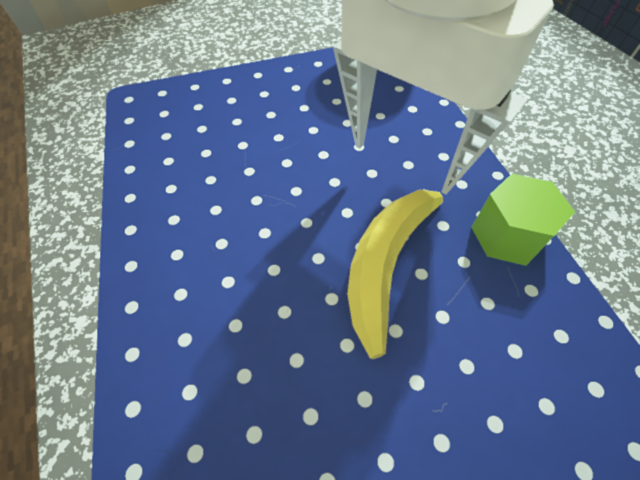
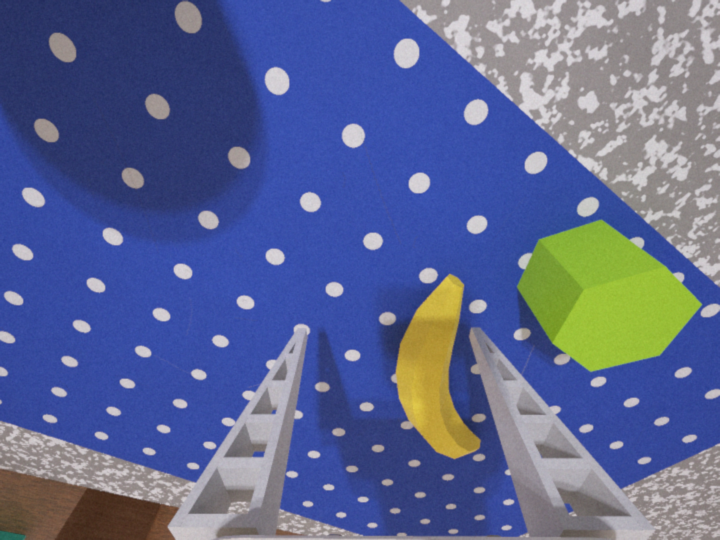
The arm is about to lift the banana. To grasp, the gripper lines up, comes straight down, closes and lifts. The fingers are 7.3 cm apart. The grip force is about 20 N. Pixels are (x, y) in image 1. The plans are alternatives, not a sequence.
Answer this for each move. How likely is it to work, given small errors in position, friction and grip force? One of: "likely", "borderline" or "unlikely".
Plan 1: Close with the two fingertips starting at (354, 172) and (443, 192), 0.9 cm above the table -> unlikely
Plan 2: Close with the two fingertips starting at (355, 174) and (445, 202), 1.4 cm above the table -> borderline
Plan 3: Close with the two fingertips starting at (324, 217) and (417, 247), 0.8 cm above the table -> likely
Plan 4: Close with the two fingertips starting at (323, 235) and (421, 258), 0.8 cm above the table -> likely
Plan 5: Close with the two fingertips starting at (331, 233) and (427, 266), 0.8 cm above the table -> likely
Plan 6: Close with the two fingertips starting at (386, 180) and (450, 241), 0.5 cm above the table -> likely
